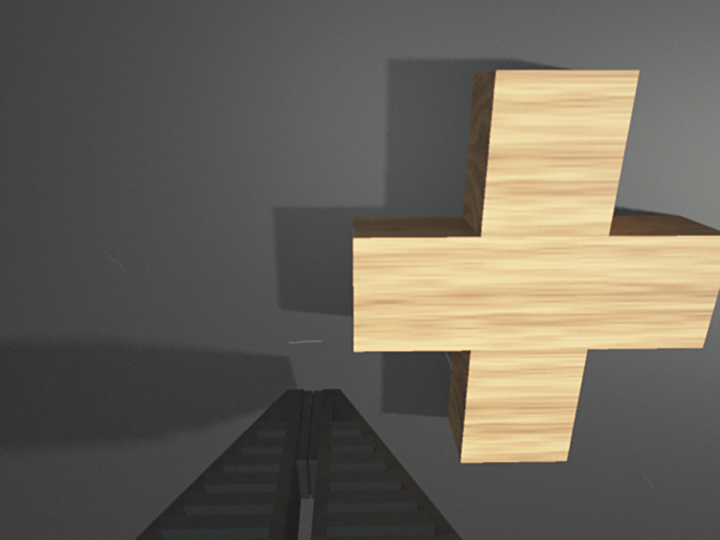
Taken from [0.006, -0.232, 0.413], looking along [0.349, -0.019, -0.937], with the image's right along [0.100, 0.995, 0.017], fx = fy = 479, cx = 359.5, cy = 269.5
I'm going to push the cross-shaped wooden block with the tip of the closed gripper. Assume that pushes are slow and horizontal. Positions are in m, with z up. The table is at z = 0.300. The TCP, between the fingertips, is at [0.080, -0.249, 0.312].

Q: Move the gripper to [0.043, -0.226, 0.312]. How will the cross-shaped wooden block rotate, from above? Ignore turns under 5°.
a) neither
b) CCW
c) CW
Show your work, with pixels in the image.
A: The push goes from [314, 407] to [393, 261].
In the image, it goes mostly up.
The center of mass is at [523, 280]. Projected to the push's height, it's at [527, 285].
The push's line passes left of the center of mass.
Pushing up, left of the center of mass, turns it clockwise.
Answer: c
